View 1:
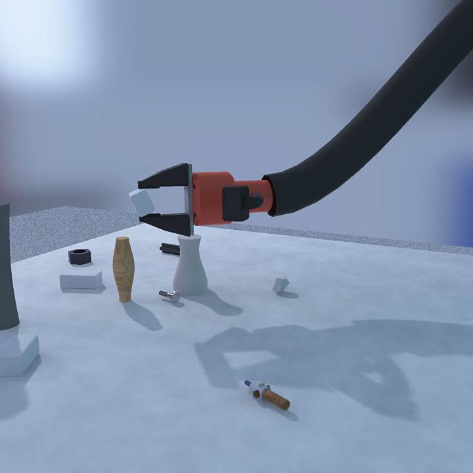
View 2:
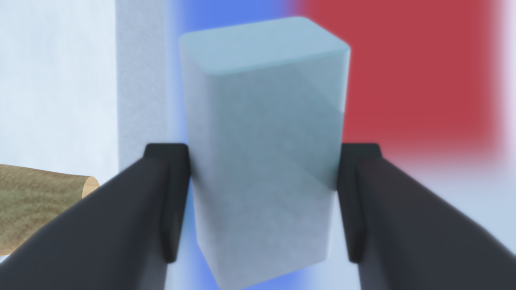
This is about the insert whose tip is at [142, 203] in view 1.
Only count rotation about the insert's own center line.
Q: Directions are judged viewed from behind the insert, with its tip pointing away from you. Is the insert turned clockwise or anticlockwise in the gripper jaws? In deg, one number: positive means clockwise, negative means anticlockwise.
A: 24
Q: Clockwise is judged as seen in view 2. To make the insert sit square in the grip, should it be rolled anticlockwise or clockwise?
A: clockwise
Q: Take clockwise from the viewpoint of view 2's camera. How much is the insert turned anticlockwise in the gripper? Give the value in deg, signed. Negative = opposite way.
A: 24
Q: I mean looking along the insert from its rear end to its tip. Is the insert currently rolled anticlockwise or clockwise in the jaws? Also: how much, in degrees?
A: clockwise, 24°
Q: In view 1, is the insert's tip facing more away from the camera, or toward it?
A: toward
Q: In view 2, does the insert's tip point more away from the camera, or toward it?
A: toward
